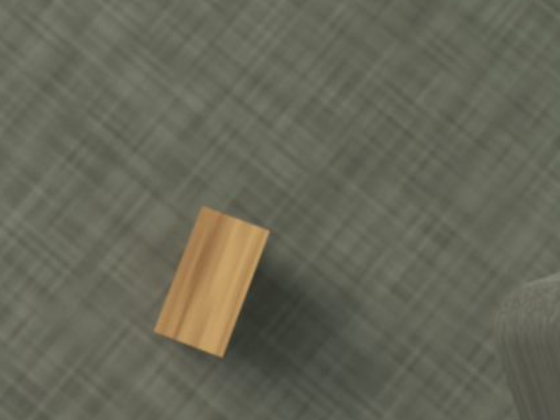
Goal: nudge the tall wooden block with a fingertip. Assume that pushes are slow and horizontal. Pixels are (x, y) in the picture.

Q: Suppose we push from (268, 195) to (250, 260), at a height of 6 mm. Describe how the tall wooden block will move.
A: It slides, and turns clockwise by about 15° (seen from above).

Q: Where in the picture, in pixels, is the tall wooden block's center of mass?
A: (210, 286)
